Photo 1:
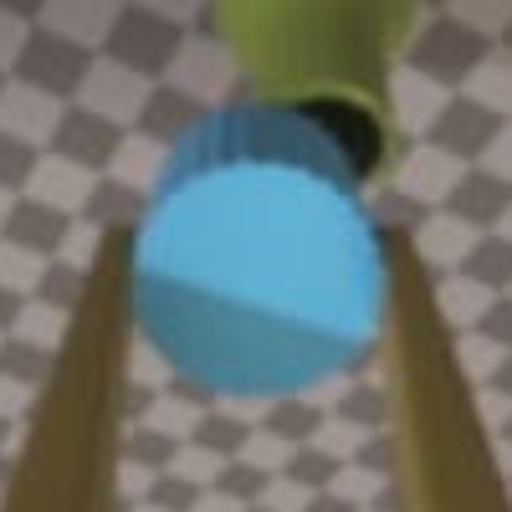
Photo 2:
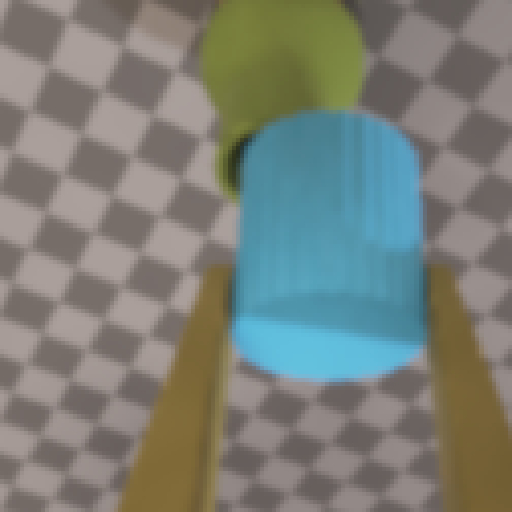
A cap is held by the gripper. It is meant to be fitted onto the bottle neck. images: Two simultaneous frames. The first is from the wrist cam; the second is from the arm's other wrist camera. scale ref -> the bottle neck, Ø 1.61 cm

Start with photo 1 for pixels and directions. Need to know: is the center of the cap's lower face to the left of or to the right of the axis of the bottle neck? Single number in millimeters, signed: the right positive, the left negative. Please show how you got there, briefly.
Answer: Leading end at [254, 204], bottle neck at [325, 145]
Gap along the axis ≈ 5.5 mm
Pushed straight on, it lands at [254, 174]
Its miss has a component of 71.8 px to the left
Scale that way ≈ 8.89 px/mm
Offset = 71.8 / 8.89 = 8.1 mm
So: -8.1

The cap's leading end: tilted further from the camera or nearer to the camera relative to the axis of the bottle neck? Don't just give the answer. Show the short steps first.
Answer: If it were straight, the cap would be seen about 38° from end-on
It's seen about 17° from end-on
Its tail end leans 38 - 17 = 21° nearer to the camera, so its leading end points further from the camera
So: further

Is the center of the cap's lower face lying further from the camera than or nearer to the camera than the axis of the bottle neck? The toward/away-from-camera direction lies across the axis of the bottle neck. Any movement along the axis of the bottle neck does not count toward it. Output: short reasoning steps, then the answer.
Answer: Photo 1: leading end at [254, 204], bottle neck at [325, 145]
Photo 2: leading end at [330, 166], bottle neck at [272, 170]
Let g be the gap along the axis, d the offset away from photo 1's camera, and s the offset to the right in photo 1
s ≈ -8.1 mm
In photo 1 it looks 5.8 mm out along the axis: 0.58 g + 0.81 d + 0.04 s = 5.8
In photo 2 it looks -1.3 mm out along the axis: 0.52 g - 0.84 d + 0.14 s = -1.3
Solving: g = 5.5 mm, d = 3.6 mm
So: further
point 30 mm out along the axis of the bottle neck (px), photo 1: [341, 336]
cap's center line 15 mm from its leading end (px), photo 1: [255, 248]
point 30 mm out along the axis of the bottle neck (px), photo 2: [259, 311]
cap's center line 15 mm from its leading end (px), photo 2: [329, 265]
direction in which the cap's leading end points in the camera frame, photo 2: [0.01, -0.82, 0.57]
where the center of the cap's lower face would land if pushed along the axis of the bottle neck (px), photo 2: [330, 145]

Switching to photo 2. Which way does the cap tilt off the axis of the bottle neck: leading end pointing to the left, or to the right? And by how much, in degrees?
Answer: 1 degree left

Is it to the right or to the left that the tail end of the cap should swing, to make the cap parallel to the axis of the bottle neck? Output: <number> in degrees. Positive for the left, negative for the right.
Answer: 1
